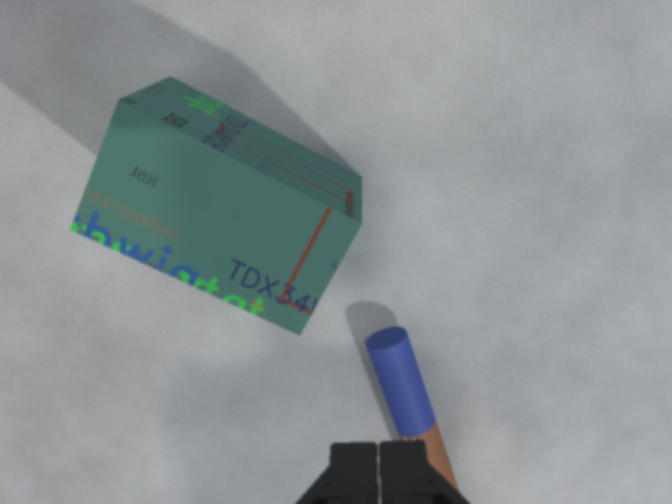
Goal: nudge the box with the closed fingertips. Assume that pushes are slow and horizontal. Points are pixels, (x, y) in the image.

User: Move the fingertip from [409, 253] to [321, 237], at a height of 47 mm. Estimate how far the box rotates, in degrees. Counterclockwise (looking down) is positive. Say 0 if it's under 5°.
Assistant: 0
